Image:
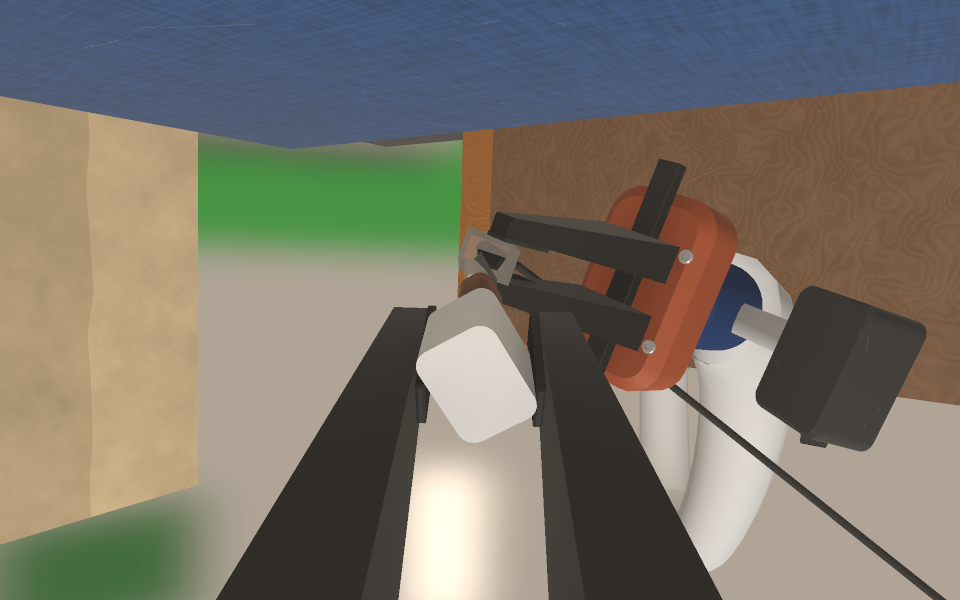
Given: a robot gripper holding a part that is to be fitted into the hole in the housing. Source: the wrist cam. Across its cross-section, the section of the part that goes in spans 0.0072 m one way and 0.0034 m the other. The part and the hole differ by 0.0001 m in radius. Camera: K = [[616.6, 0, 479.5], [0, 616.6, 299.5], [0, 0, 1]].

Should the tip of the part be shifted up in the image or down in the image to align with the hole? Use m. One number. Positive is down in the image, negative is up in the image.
0.0005

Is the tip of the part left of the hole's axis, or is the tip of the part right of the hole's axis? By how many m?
0.0027 m left

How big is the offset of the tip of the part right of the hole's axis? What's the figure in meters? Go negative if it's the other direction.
-0.0027

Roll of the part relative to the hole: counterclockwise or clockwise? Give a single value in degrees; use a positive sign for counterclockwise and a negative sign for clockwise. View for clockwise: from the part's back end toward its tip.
-41

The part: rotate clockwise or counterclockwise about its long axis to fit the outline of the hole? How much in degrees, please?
41° counterclockwise

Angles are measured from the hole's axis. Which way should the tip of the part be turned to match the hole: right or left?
Left

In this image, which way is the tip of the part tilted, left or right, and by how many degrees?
Right, 3 degrees

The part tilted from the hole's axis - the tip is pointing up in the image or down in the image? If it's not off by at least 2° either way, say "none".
up
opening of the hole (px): (489, 260)
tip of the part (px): (482, 268)
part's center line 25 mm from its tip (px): (480, 307)
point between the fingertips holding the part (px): (482, 324)
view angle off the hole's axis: 8°
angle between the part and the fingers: 14°

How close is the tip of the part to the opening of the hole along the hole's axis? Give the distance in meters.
Unclear when looking along the axis: about 0.0070 to 0.0230 m. A side view would help.
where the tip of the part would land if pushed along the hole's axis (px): (478, 258)
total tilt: 9°
